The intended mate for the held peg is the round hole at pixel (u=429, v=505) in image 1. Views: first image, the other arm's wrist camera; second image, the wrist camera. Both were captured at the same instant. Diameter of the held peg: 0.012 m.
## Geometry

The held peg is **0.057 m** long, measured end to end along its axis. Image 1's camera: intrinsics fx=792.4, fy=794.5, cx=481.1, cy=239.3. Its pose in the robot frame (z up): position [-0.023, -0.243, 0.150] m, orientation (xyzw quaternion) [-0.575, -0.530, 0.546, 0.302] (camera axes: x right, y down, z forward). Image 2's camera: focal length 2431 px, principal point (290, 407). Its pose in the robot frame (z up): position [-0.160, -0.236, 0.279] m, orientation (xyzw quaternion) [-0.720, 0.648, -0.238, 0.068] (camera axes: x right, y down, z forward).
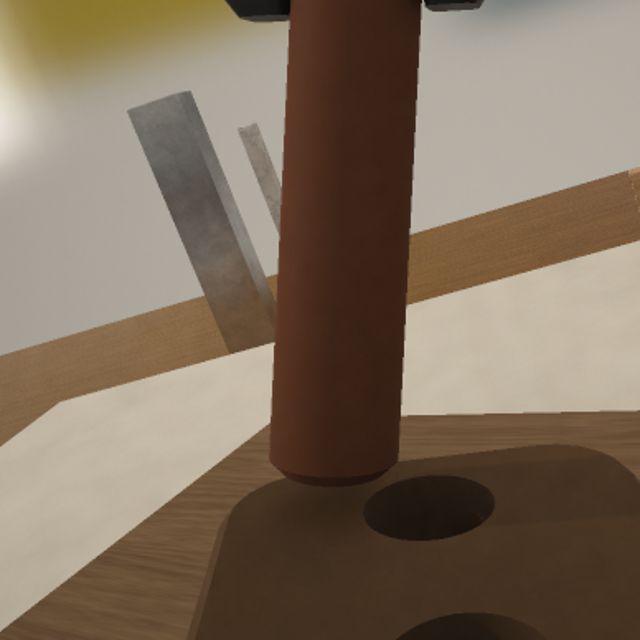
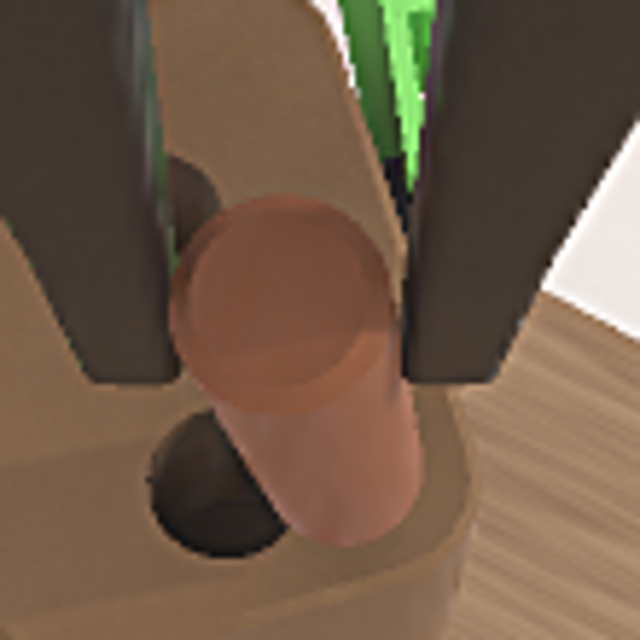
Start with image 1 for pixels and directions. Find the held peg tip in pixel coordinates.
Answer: (334, 469)
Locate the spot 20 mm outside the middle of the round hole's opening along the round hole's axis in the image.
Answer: (416, 296)
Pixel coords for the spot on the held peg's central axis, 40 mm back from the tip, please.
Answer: (355, 41)
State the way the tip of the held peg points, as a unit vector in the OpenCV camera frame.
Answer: [-0.05, 1.00, 0.03]
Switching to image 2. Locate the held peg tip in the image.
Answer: (344, 469)
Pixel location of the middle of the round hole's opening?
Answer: (226, 482)
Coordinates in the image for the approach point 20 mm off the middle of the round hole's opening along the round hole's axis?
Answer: (219, 396)
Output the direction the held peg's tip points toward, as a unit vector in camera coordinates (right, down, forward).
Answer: [0.08, 0.18, 0.98]
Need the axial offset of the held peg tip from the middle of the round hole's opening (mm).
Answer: 3.4 mm
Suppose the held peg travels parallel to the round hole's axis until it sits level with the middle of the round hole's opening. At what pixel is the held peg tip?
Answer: (343, 482)
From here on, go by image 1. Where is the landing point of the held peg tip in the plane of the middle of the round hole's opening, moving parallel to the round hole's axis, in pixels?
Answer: (336, 503)
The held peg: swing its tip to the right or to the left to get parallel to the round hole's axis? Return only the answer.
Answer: Right
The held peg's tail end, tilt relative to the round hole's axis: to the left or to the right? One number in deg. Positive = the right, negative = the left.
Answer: +7
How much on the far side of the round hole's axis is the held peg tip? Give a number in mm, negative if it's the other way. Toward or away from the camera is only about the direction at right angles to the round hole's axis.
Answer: +2.4
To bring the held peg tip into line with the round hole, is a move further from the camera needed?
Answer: No
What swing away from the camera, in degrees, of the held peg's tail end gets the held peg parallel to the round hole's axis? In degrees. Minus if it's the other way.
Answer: -7
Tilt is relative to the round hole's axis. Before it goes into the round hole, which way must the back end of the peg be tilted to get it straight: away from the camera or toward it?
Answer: The back end must be tilted 7° toward the camera.
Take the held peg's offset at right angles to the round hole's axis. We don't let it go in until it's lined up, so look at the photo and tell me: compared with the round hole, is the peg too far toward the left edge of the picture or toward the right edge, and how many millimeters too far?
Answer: Toward the left edge, 8.6 mm
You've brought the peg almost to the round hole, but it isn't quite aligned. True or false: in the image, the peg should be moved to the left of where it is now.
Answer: False
